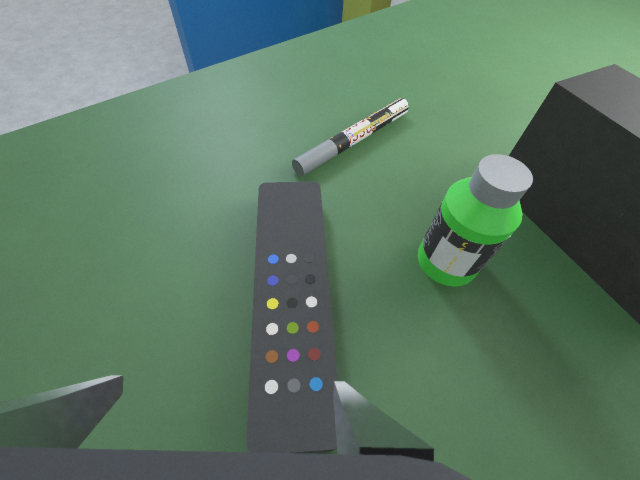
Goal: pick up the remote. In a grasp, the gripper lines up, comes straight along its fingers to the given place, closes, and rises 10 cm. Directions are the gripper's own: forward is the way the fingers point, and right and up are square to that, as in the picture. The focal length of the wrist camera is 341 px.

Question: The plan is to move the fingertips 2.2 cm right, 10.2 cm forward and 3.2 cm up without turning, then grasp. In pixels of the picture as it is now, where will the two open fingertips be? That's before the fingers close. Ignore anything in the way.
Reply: (247, 267) and (359, 270)

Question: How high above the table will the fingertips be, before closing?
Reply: 2.4 cm

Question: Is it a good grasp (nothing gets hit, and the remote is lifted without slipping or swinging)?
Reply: No.
